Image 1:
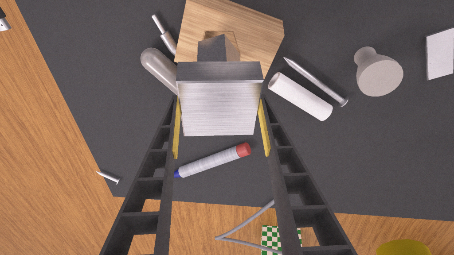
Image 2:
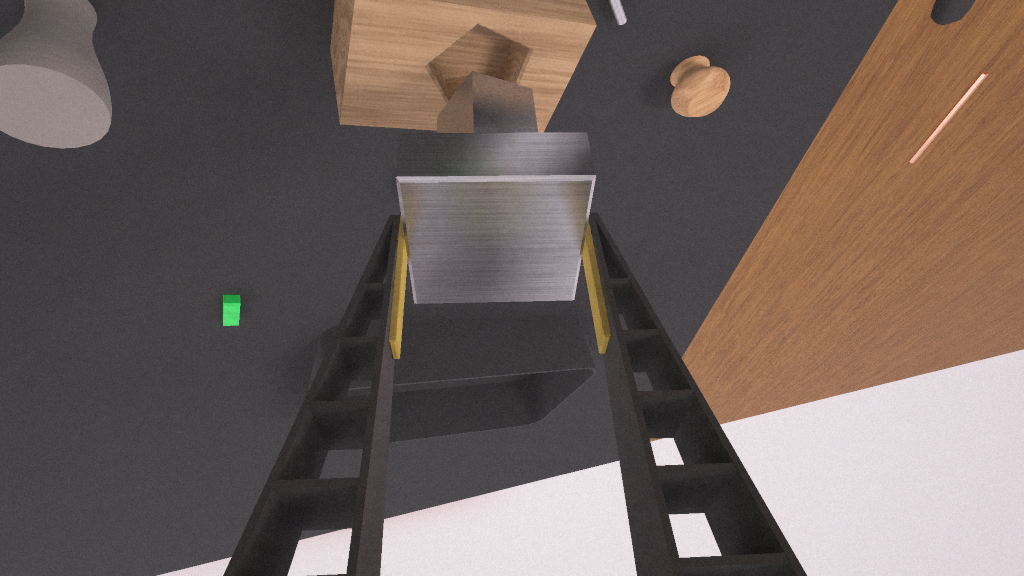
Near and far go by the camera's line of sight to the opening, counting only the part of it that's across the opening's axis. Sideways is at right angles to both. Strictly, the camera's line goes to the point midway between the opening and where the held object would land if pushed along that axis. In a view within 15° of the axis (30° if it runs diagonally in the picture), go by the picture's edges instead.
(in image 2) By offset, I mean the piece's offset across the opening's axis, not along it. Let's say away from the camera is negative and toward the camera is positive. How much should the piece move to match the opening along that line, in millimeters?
+4 mm
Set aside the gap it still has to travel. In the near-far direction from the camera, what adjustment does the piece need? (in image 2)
Move it nearer the camera.
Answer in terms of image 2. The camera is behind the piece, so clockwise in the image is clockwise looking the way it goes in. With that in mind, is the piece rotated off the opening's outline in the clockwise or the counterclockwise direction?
It's rotated off in the counterclockwise direction.
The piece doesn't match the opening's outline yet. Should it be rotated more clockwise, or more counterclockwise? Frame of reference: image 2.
It should be rotated more clockwise.
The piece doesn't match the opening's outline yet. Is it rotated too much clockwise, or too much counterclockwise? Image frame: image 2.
It's rotated too much counterclockwise.
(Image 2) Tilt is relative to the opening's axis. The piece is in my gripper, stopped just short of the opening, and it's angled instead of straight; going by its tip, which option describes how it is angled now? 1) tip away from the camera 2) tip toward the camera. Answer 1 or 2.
1
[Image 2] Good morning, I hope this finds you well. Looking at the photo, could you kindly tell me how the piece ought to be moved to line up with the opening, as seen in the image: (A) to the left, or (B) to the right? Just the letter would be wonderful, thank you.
B
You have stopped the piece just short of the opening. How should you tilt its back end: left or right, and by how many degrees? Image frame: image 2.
Right, 7.6°
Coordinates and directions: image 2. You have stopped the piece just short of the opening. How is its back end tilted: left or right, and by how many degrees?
Left, 7.6°
